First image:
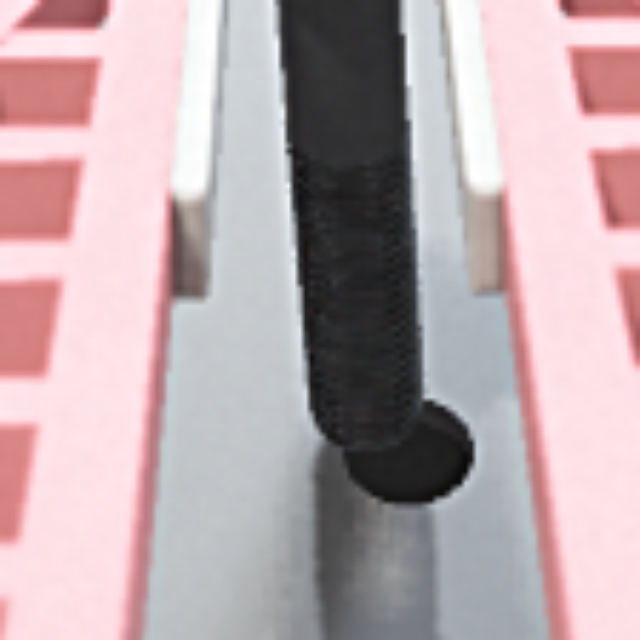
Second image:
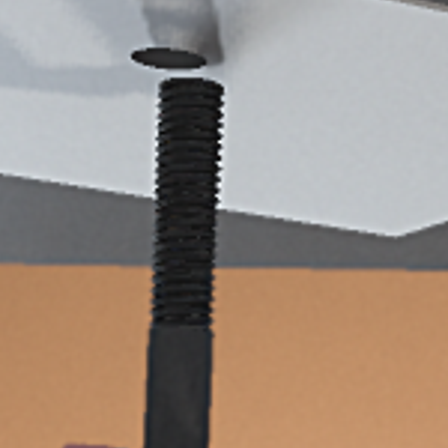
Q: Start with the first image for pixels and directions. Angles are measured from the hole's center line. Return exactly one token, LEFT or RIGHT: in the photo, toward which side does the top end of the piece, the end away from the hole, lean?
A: LEFT
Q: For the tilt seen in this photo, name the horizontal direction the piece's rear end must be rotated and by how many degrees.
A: Right, 2°
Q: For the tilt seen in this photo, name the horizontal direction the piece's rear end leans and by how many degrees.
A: Left, 2°
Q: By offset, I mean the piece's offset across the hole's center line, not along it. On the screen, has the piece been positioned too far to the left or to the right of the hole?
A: It has been positioned too far to the left.
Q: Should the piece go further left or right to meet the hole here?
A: right
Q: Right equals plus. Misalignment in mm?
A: -2.1 mm
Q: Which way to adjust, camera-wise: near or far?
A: Near.
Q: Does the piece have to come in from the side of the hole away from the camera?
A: Yes
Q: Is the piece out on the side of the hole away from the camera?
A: Yes
